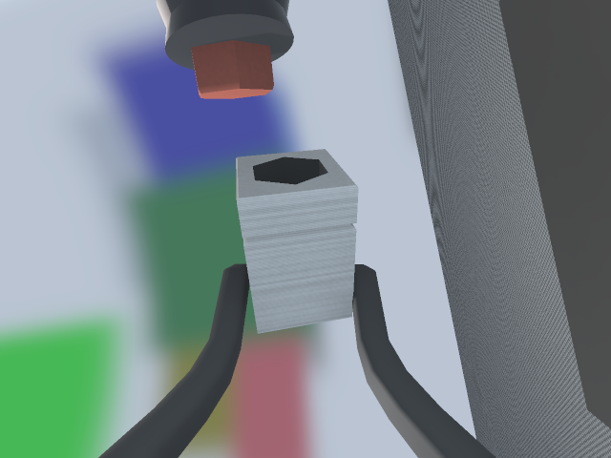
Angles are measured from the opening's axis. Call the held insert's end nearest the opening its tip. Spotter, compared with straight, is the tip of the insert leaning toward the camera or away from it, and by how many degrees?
Toward the camera, 14°

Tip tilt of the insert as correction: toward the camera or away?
As correction, the tip should be tilted 14° away from the camera.

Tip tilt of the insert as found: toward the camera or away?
As found, the tip is tilted 14° toward the camera.

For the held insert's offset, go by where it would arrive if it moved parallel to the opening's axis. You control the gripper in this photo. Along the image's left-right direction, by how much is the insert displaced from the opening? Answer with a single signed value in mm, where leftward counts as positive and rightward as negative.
+8.6 mm

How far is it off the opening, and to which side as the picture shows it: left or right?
8.6 mm to the left

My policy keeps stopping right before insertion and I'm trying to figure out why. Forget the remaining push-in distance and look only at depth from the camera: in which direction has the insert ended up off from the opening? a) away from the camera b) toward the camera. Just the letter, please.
b

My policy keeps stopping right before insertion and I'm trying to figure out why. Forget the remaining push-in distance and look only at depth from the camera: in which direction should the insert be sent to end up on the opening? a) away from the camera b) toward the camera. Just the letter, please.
a

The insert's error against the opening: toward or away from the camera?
Toward
